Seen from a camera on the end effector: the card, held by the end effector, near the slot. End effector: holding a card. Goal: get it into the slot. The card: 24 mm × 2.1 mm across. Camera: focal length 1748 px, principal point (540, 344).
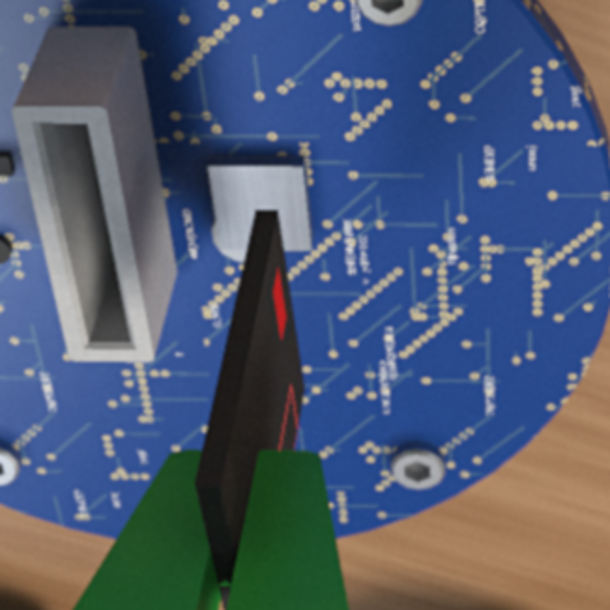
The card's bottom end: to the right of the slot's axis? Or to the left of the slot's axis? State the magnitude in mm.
right, 19.0 mm
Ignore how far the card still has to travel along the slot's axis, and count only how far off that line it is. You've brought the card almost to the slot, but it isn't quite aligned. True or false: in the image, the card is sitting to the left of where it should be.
False
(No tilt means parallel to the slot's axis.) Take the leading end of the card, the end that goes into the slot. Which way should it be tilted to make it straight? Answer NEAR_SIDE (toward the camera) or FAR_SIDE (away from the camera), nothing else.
FAR_SIDE
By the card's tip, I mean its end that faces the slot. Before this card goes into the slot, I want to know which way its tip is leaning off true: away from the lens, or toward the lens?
Toward the lens
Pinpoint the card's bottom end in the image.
(281, 302)
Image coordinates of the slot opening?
(86, 241)
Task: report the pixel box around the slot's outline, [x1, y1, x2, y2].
[38, 126, 130, 345]
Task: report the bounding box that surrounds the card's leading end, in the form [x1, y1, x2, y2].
[255, 208, 305, 387]
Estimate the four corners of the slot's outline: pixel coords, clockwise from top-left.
(38, 126), (86, 126), (130, 345), (87, 345)
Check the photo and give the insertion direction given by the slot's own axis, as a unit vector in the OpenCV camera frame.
[0.01, -0.65, 0.76]
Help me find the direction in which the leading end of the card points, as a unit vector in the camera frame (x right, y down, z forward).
[0.04, -0.73, 0.69]
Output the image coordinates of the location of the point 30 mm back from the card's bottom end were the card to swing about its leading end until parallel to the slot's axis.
(236, 535)
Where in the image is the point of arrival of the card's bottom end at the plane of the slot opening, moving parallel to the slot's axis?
(287, 275)
